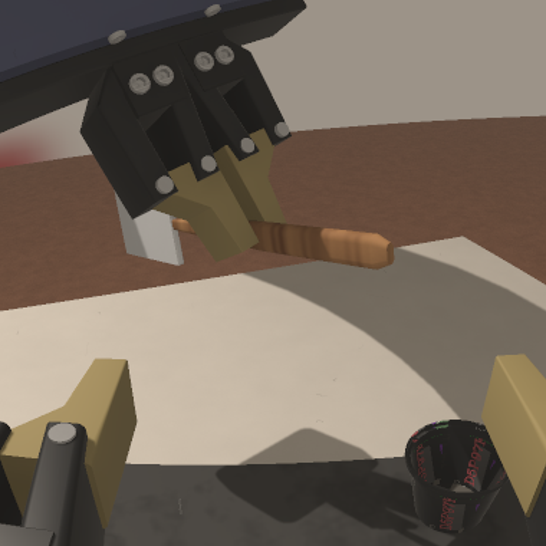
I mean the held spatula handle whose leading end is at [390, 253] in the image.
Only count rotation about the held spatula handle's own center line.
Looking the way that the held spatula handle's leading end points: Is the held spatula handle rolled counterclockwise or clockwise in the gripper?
counterclockwise
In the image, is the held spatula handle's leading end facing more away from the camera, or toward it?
toward
